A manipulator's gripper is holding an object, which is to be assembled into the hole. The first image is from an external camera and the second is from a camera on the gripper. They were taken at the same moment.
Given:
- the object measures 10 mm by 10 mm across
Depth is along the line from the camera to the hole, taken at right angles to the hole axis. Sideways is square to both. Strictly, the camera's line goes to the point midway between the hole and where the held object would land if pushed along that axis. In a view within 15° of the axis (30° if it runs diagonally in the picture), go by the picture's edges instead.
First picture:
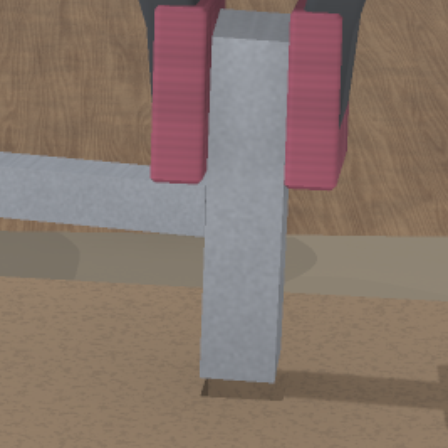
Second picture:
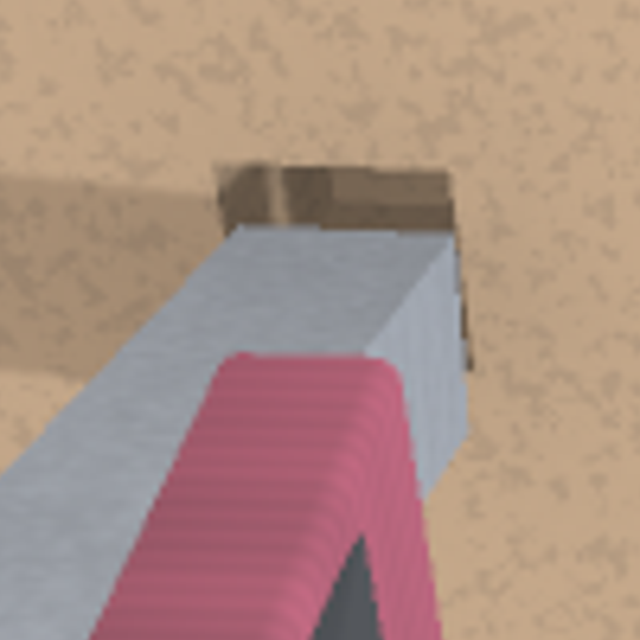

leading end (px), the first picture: (240, 362)
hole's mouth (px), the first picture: (245, 385)
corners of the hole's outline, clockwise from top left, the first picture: (208, 369), (289, 374), (282, 401), (200, 396)
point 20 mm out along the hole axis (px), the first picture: (250, 241)
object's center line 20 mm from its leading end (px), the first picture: (246, 227)
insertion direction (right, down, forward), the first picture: [-0.05, 0.97, 0.23]
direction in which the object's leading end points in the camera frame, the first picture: [-0.07, 0.92, 0.38]
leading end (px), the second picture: (355, 330)
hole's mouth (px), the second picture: (345, 269)
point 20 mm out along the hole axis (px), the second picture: (222, 505)
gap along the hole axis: 2 mm
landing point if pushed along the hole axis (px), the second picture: (368, 303)
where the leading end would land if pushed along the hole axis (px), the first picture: (240, 380)
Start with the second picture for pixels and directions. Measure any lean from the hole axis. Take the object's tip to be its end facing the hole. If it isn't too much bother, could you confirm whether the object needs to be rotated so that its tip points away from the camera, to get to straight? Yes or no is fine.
No
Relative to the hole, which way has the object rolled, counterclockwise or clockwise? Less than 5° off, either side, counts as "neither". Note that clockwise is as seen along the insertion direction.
neither
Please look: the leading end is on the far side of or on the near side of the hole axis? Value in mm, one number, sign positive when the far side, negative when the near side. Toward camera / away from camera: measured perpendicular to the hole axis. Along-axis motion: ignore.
1
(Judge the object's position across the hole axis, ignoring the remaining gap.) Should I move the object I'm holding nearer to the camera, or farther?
I should move it nearer.
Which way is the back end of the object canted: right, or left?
It's canted left.
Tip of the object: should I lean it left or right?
Left.
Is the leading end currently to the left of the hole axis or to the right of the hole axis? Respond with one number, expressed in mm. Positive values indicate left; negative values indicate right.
-2
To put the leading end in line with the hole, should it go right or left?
left
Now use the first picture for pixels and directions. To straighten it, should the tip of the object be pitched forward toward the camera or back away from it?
The tip should be pitched forward toward the camera.
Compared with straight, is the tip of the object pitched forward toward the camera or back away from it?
The tip is pitched back away from the camera.
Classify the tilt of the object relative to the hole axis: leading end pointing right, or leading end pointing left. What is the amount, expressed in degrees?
0°
